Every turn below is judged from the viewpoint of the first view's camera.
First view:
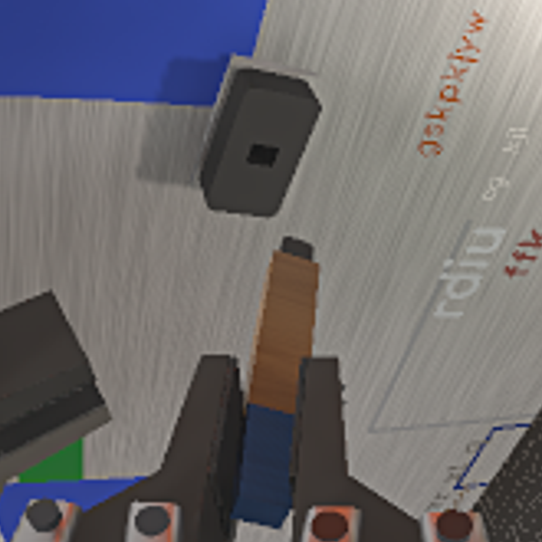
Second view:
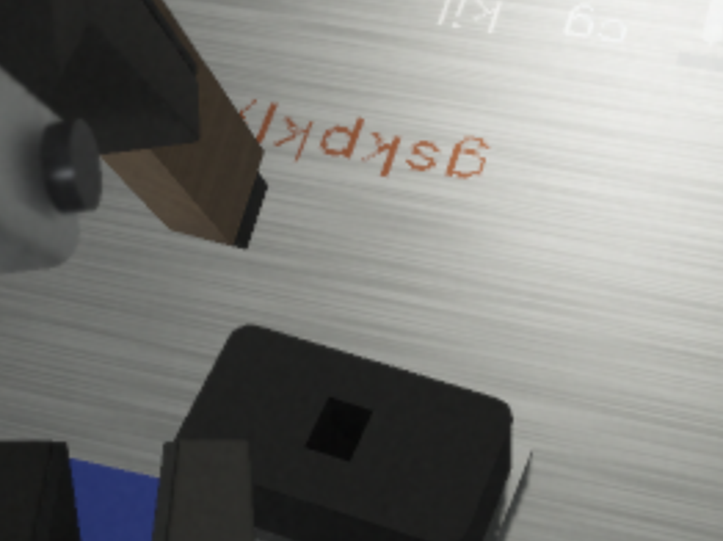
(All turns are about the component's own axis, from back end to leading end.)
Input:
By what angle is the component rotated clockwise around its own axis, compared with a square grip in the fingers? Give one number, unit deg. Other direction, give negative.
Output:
21
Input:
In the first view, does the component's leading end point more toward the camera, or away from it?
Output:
away
